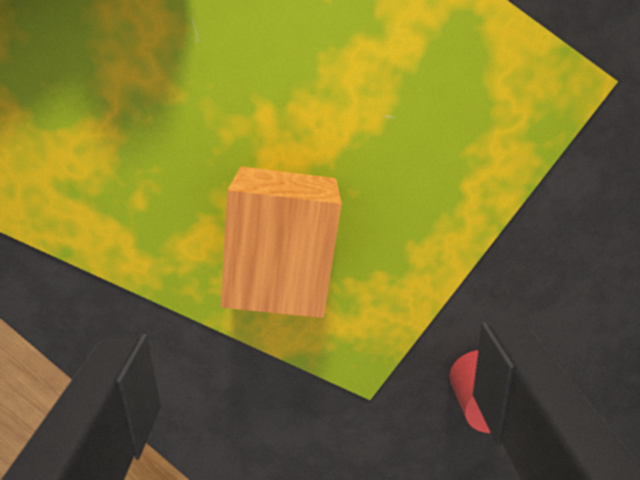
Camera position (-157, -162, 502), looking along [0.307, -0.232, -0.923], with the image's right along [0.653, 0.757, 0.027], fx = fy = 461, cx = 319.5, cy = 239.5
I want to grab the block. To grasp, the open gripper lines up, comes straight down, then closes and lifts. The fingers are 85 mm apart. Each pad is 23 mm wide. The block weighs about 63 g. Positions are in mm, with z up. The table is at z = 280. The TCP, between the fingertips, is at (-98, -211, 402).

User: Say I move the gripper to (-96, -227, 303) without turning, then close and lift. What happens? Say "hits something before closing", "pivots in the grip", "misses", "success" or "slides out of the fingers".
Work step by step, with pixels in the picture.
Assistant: Open fingertips: (199, 254) and (379, 248)
Their height above the table: 23 mm
Way in: clear.
The fingers overlap it by 18 mm from their tips.
Width at the pads: 49 mm
Once gripped, the pads press on it about 5° from head-on.
Weight: about 63 g
Center of mass: (280, 239), 5 mm horizontally from the middle of where it's gripped
The pads can hold that.
Answer: success

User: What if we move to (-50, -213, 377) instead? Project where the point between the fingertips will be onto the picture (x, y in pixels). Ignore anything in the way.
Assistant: (402, 405)

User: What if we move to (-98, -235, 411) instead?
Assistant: (246, 437)

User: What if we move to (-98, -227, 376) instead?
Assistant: (276, 339)

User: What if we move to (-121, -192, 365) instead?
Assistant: (311, 210)

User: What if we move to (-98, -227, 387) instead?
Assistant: (276, 361)

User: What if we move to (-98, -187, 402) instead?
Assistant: (388, 312)

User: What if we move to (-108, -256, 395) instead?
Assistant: (177, 411)

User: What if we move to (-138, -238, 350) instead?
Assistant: (181, 245)
